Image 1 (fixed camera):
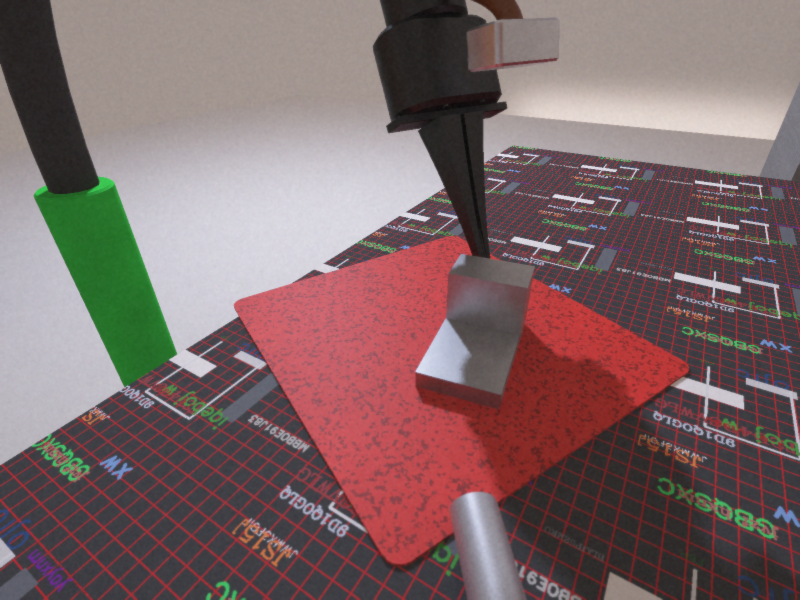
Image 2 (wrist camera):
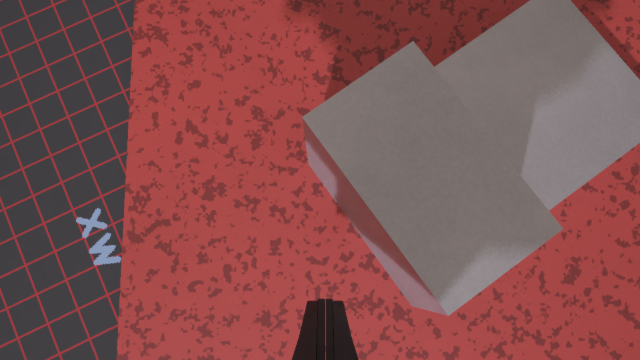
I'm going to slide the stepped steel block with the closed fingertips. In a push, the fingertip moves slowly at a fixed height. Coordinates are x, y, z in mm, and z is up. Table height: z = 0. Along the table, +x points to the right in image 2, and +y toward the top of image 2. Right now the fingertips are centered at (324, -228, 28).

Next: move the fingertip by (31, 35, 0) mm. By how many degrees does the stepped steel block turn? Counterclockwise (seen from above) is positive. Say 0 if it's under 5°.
0

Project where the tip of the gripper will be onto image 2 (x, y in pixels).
(441, 178)

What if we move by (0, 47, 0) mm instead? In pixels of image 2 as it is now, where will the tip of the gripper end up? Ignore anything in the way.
(324, 133)

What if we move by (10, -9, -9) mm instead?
(362, 345)

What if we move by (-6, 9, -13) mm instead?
(305, 275)

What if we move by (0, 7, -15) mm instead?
(325, 282)

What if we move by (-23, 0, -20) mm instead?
(247, 307)
